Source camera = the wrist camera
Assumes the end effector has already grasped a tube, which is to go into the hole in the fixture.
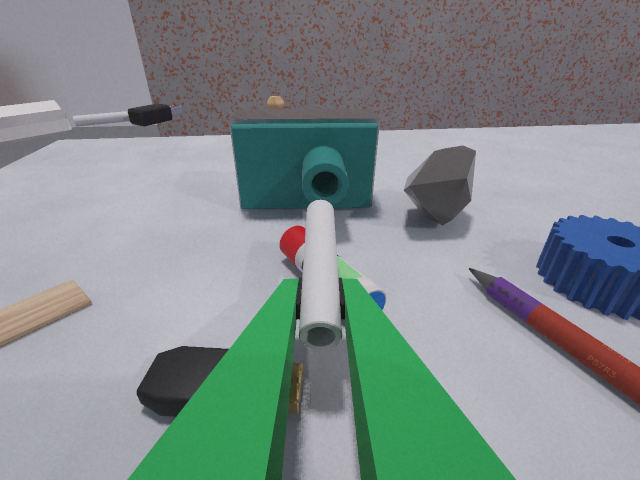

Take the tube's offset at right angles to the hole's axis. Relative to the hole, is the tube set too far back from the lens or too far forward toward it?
Too far back from the lens, 1 mm.

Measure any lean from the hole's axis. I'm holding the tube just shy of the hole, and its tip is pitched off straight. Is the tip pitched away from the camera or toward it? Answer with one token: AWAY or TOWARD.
TOWARD

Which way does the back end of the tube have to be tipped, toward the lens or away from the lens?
Toward the lens

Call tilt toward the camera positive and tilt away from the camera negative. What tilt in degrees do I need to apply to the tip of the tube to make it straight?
-2.9°

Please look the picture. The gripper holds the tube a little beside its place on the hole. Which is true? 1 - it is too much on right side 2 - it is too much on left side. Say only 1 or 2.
2

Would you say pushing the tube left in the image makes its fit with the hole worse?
Yes

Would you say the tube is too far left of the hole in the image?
Yes

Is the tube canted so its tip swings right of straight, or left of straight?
Right

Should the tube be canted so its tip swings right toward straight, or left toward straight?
Left

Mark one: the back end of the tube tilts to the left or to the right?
left
